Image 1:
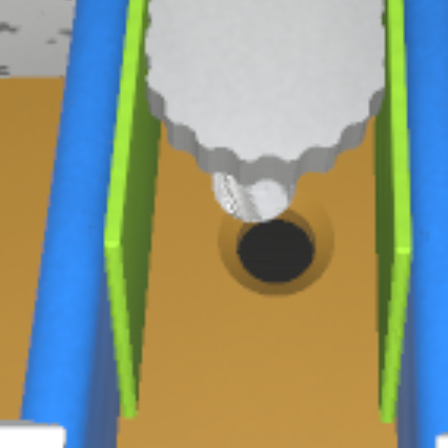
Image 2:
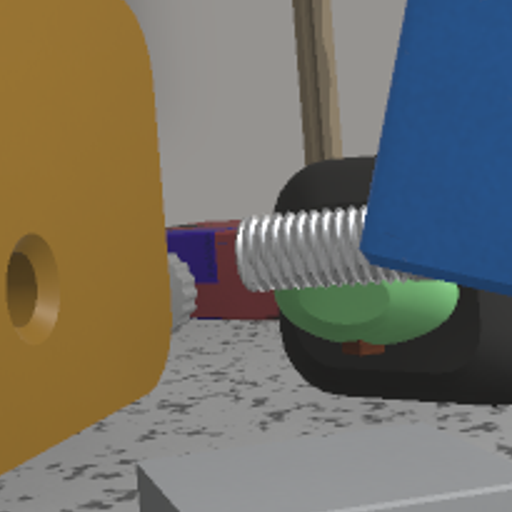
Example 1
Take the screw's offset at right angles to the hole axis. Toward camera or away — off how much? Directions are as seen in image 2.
1.9 mm away from the camera.

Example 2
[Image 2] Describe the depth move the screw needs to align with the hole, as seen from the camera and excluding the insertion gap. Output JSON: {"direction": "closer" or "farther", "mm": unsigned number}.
{"direction": "closer", "mm": 1.9}

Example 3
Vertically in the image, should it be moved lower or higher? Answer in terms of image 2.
Lower

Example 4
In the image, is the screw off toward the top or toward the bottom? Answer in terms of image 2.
Top
